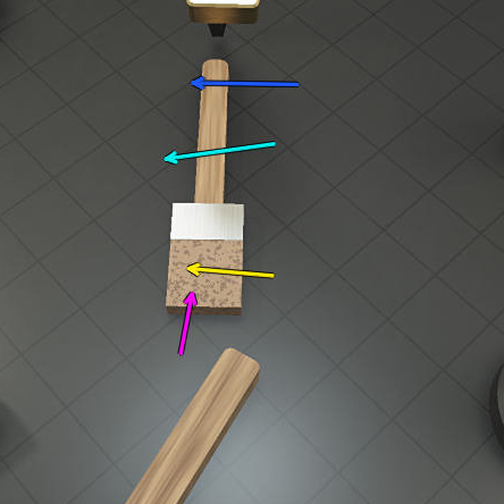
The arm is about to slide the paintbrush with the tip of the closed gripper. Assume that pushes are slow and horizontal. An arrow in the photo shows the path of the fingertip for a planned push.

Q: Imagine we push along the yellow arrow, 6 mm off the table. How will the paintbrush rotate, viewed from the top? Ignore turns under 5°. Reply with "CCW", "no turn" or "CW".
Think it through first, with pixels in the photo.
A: The push goes from [272, 275] to [188, 268].
In the photo, it goes mostly left.
The center of mass is at [209, 202].
The push's line passes below the center of mass.
Pushing left, below the center of mass, turns it clockwise.
Answer: CW
